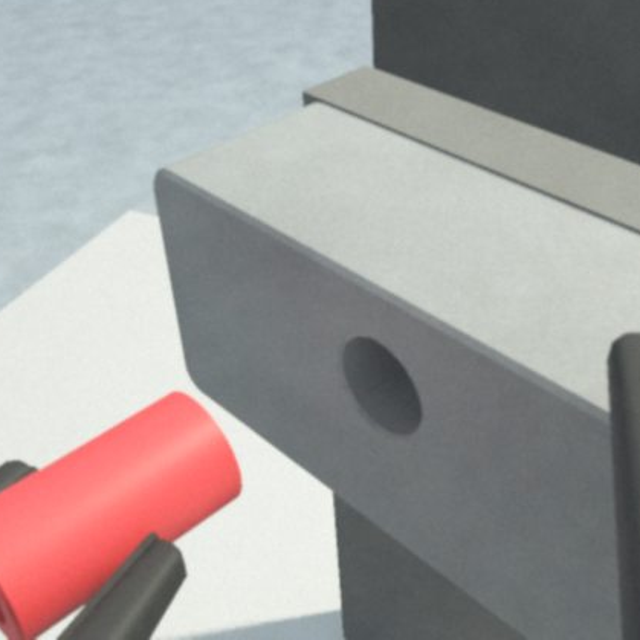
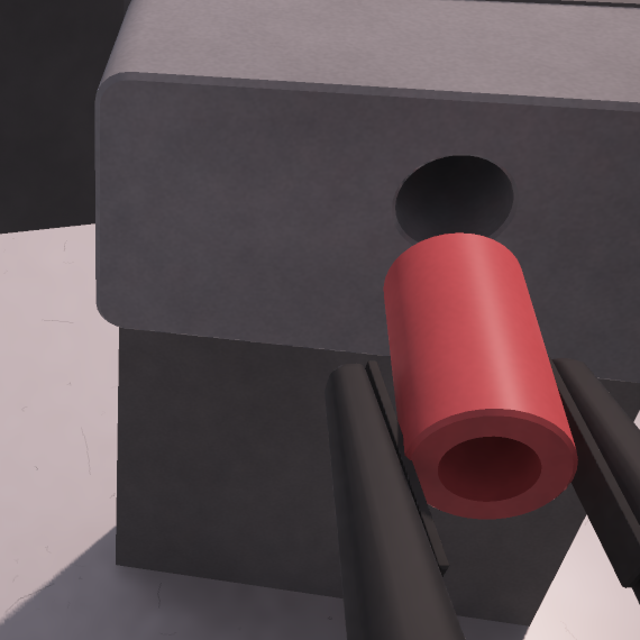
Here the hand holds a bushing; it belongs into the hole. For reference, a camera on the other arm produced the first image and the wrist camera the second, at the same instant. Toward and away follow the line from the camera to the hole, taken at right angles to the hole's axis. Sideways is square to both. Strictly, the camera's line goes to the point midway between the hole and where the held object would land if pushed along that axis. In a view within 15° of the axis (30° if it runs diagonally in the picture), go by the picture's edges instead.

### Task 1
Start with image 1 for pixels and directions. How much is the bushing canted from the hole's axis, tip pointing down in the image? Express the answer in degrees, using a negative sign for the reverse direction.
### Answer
0
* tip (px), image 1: [202, 445]
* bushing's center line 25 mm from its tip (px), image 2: [482, 441]
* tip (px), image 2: [451, 286]
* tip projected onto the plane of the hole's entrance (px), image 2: [429, 174]
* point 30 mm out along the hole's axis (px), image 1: [202, 509]
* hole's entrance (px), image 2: [453, 205]
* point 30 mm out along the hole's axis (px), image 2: [485, 343]
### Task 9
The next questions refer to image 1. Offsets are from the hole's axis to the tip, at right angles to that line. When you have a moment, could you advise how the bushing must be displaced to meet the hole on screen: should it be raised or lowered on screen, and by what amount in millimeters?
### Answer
Lowered, 6 mm
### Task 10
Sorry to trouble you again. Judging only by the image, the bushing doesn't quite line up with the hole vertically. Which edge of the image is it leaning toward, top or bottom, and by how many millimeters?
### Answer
Top, 6 mm
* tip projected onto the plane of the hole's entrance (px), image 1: [354, 347]
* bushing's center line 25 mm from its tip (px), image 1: [15, 566]
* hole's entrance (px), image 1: [378, 388]
